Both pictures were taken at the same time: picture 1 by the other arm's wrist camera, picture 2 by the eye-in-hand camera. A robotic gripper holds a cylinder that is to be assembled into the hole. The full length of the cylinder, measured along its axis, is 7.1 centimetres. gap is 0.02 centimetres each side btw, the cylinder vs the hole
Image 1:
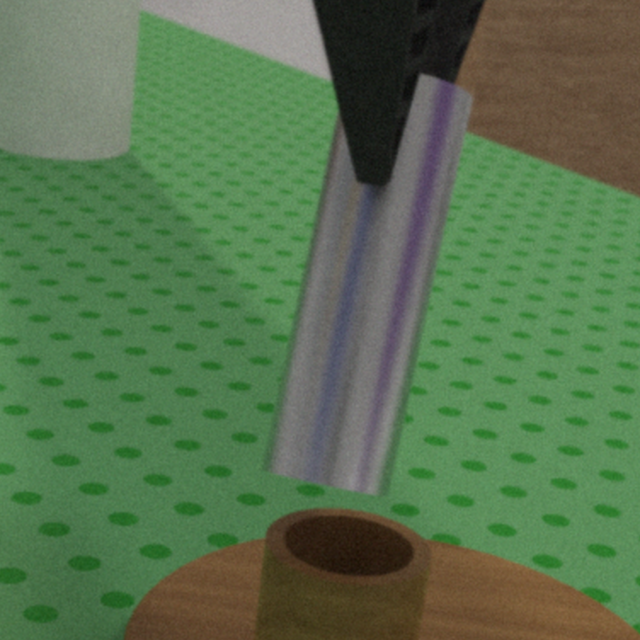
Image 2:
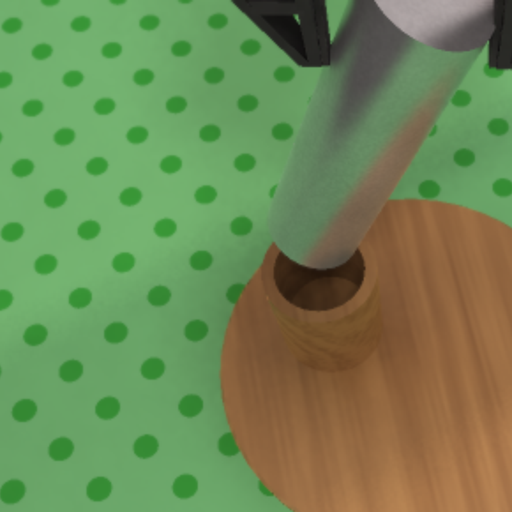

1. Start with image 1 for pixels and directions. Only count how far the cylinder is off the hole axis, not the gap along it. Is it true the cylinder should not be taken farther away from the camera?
Yes

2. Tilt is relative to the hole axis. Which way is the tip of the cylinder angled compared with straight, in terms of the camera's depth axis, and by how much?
Toward the camera, 22.2°

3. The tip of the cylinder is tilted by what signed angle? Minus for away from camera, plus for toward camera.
+22.2°

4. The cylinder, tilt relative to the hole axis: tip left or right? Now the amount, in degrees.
Left, 4.4°

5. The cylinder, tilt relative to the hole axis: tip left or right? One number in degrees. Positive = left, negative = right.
4.4

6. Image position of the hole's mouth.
(348, 544)

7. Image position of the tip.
(324, 482)

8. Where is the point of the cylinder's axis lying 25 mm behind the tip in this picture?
(354, 343)

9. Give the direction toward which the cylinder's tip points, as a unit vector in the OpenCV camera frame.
[-0.21, 0.98, -0.01]

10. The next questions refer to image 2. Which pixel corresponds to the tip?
(314, 226)

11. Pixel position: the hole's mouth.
(319, 270)

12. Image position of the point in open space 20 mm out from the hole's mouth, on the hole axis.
(308, 225)

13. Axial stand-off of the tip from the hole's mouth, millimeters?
10.9 mm

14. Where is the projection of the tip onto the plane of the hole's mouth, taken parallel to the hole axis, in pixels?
(319, 250)

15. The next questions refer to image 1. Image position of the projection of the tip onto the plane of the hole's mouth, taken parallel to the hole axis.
(317, 538)

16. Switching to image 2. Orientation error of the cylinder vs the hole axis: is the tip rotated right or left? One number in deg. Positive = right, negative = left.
-21.9

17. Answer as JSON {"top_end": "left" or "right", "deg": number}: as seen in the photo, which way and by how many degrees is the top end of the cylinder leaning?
{"top_end": "right", "deg": 21.9}

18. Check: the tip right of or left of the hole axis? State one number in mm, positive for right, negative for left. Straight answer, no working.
1.2

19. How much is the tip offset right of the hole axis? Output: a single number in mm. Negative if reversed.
1.2
